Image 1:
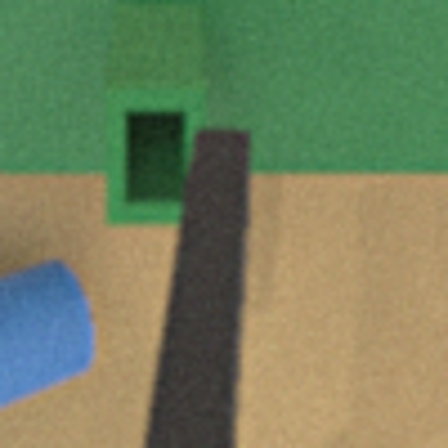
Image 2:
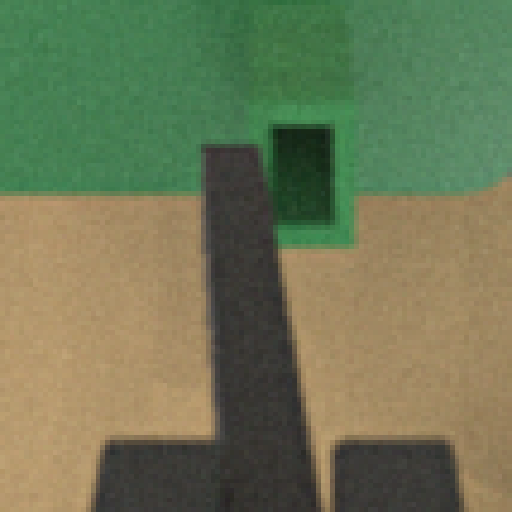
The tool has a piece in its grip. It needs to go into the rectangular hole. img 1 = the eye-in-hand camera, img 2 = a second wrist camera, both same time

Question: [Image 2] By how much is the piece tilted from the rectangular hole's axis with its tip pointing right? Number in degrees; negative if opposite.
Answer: -5
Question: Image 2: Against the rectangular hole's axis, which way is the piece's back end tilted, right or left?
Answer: Right
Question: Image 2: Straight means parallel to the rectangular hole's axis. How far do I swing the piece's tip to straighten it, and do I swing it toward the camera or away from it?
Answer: 2°, toward the camera
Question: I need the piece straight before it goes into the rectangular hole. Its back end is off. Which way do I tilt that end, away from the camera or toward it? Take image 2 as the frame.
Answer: Away from the camera.
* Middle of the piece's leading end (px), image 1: (222, 173)
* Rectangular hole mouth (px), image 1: (155, 157)
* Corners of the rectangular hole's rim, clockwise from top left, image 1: (124, 109), (185, 109), (185, 205), (124, 205)
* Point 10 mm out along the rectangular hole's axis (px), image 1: (153, 194)
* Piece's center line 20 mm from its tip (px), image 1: (212, 264)
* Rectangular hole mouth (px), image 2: (303, 175)
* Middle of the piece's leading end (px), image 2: (231, 192)
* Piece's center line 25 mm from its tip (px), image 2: (244, 313)
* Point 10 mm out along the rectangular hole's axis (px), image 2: (304, 219)
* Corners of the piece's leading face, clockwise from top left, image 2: (201, 144), (260, 142), (260, 241), (201, 243)
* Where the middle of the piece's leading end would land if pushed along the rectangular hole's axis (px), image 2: (232, 174)
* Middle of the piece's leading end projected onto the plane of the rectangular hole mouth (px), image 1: (221, 157)
